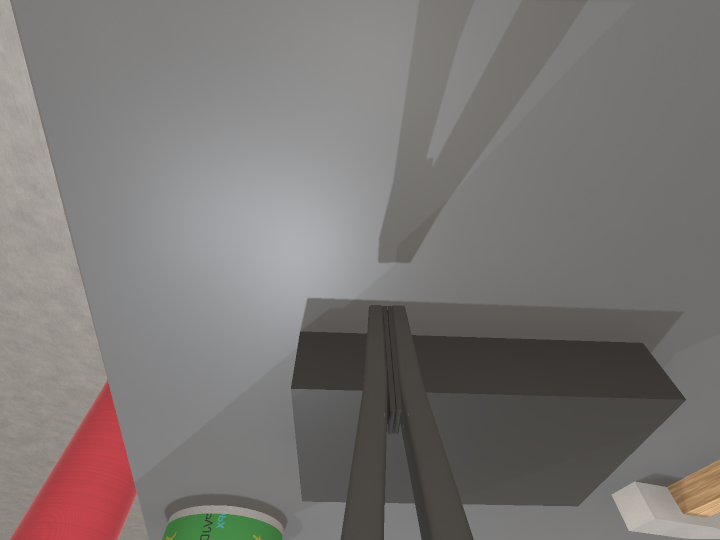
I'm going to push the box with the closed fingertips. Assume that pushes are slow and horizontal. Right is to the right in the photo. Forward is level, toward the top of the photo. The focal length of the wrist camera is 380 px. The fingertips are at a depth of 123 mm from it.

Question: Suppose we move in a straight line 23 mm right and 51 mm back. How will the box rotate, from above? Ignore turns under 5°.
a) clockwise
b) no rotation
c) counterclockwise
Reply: b

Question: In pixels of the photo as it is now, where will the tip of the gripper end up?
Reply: (436, 405)
